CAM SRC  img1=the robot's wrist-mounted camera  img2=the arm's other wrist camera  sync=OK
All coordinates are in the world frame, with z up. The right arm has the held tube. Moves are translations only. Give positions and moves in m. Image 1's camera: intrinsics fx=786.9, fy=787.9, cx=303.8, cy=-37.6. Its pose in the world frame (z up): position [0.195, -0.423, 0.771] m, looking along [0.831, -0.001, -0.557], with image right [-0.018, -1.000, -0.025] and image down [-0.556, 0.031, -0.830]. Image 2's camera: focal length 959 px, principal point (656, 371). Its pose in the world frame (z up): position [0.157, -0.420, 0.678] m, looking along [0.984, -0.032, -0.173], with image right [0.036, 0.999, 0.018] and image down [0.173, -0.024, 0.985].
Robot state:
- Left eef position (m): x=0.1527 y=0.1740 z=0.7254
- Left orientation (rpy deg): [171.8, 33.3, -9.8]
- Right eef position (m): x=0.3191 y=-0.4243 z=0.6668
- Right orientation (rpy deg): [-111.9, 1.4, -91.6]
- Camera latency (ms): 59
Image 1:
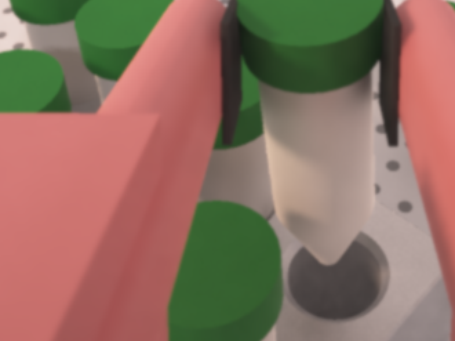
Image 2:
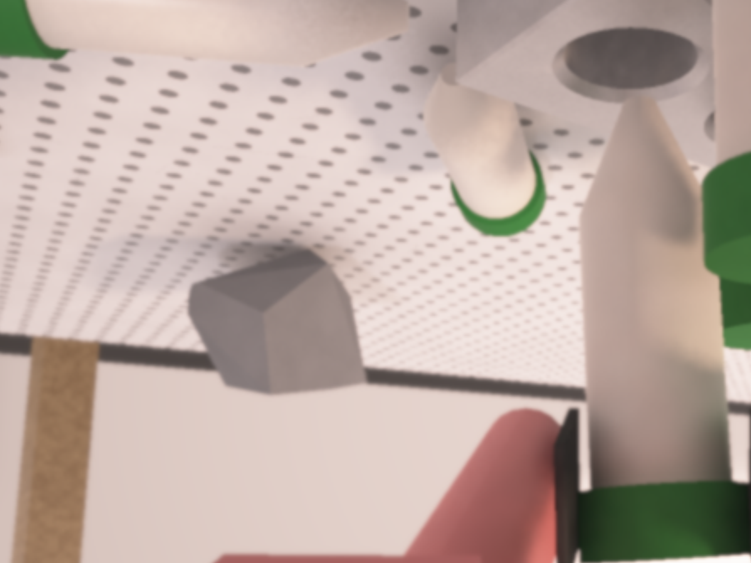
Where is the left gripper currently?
x=0.1527 y=0.1740 z=0.7254

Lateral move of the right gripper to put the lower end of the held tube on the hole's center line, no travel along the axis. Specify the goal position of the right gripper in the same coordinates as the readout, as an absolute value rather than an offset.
x=0.3191 y=-0.4258 z=0.6668

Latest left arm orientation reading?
[171.8, 33.3, -9.8]
